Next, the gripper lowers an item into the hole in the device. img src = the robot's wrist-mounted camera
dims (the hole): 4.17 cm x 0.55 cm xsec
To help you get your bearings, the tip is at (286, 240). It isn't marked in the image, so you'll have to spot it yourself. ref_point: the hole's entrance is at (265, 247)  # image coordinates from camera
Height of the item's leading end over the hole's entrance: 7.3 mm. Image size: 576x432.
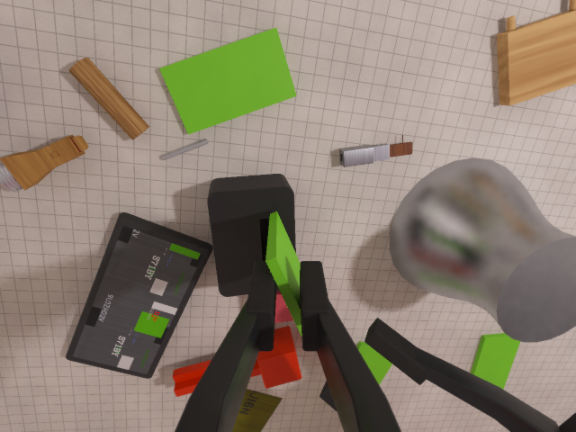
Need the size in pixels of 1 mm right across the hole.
1.5
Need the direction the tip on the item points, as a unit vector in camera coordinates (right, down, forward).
[-0.03, -0.27, 0.96]
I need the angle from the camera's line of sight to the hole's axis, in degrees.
27.3°
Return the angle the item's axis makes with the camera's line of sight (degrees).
20.0°
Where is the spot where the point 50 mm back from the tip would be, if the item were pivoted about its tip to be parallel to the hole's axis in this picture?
(301, 283)
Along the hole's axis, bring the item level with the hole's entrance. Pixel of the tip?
(284, 236)
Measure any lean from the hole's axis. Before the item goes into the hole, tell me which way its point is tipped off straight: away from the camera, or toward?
Away
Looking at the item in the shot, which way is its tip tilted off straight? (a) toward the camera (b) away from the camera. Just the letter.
b
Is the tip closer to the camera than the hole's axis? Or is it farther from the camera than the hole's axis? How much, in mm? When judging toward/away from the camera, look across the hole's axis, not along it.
Closer, 5 mm
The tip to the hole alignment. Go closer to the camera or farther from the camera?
Farther
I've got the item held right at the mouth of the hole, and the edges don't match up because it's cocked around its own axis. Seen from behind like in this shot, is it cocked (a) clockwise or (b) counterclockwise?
b
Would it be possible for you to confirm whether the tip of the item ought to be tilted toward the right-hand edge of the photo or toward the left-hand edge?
It ought to be tilted toward the left-hand edge.
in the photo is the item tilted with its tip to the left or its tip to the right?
right
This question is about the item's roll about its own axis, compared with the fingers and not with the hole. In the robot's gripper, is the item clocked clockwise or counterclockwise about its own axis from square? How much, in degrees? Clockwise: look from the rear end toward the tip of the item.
Counterclockwise, 22.9°
